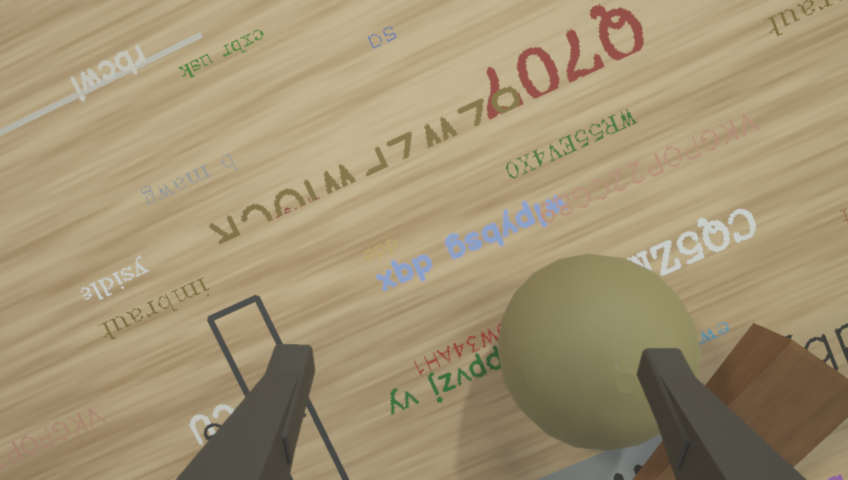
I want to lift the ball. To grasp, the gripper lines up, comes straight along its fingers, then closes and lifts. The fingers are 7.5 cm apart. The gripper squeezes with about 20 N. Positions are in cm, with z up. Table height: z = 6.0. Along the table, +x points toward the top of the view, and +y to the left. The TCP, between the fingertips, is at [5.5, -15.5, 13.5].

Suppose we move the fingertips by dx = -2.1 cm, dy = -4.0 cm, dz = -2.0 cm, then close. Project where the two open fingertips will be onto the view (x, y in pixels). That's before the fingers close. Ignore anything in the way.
[477, 411] and [756, 414]

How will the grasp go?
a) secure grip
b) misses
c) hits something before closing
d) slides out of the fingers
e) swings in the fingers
d

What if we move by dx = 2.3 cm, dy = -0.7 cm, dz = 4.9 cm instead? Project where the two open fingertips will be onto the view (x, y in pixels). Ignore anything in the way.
[284, 308] and [820, 313]

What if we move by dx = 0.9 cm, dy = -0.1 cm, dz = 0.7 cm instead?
[312, 329] and [658, 332]

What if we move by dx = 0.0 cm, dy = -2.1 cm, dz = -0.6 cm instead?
[405, 351] and [717, 354]

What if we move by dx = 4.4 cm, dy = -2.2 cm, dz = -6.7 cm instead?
[416, 171] and [637, 172]

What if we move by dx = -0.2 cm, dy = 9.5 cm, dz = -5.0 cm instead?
[54, 316] and [284, 318]

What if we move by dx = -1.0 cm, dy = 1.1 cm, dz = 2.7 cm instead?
[225, 454] and [628, 460]

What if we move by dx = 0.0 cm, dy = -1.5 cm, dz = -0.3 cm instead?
[380, 355] and [700, 358]

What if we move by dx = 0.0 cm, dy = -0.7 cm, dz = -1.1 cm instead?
[352, 345] and [652, 348]
